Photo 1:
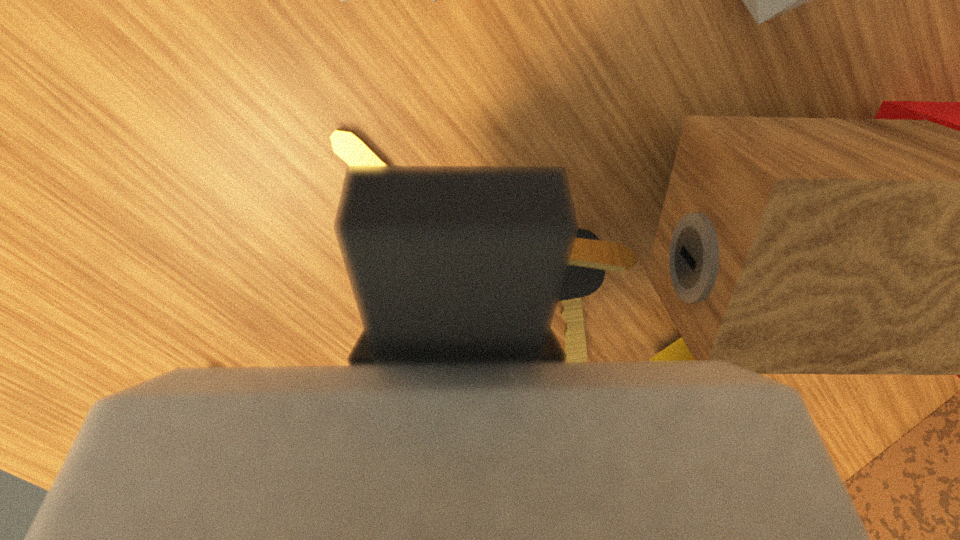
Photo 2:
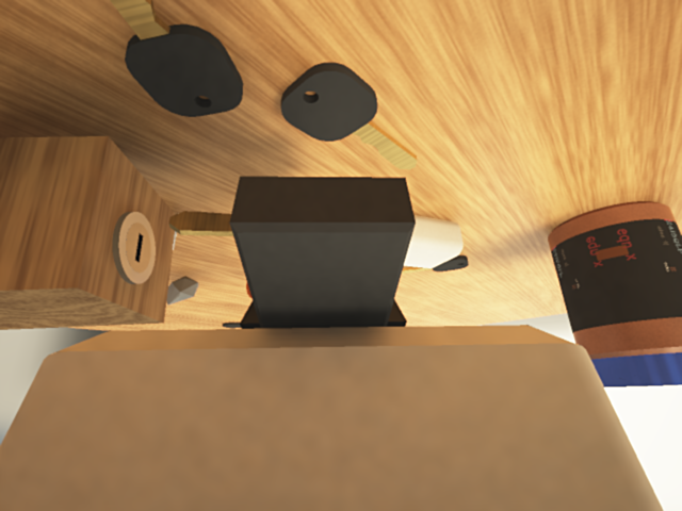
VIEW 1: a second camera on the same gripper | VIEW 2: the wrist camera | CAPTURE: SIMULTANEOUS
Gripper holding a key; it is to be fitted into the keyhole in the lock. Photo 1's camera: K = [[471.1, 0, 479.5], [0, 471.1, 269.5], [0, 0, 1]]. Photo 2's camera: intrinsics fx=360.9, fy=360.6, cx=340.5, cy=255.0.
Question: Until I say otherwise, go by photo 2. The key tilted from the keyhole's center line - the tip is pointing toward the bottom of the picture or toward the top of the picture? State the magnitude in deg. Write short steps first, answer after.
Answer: Tip at [170, 222]
10 mm back along its center line: [210, 223]
If it were straight, that would be at [209, 221]
The difference has a component of 2.2 px toward the bottom of the picture
At about 3.84 px/mm, that's 2.2 / 3.84 = 0.6 mm
Its rear end leans asin(0.6 / 10) = 3° that way, so its tip points toward the top of the picture
=> up, 3 degrees
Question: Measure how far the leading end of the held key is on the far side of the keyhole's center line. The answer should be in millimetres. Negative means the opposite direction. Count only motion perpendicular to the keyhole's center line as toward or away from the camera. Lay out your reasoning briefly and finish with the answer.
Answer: Photo 2: tip at [170, 222], keyhole at [139, 247]
Photo 1: tip at [635, 259], keyhole at [688, 257]
Let g be the gap along the axis, d the offset away from photo 2's camera, and s the offset downward in photo 2
s ≈ -6.4 mm
In photo 2 it looks 7.3 mm out along the axis: 0.9 g + 0.44 d + 0.01 s = 7.3
In photo 1 it looks 0.5 mm across the axis (down is positive): -0.99 d + 0.12 s = 0.5
Solving: g = 8.8 mm, d = -1.3 mm
=> -1.3
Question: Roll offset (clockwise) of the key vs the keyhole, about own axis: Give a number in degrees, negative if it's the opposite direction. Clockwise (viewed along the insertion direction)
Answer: 19
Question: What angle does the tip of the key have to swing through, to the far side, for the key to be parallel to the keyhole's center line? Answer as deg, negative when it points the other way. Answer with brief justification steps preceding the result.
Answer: Tip at [170, 222]
10 mm back along its center line: [210, 223]
If it were straight, that would be at [209, 221]
The difference has a component of 1.6 px to the far side
At about 1.15 px/mm, that's 1.6 / 1.15 = 1.4 mm
Its rear end leans asin(1.4 / 10) = 8° that way, so its tip points to the near side
=> 8
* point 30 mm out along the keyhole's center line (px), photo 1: [545, 256]
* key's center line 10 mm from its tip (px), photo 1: [592, 253]
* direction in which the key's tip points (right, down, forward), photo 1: [0.98, 0.14, 0.10]
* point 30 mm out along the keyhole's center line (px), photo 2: [255, 244]
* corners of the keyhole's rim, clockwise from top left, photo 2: [139, 232], [143, 236], [139, 262], [134, 260]
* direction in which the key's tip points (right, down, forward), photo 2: [-0.98, -0.01, -0.20]
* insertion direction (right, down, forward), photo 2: [-1.00, 0.03, -0.06]
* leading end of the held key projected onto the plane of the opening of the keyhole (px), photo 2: [134, 223]
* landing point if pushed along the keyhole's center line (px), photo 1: [674, 260]
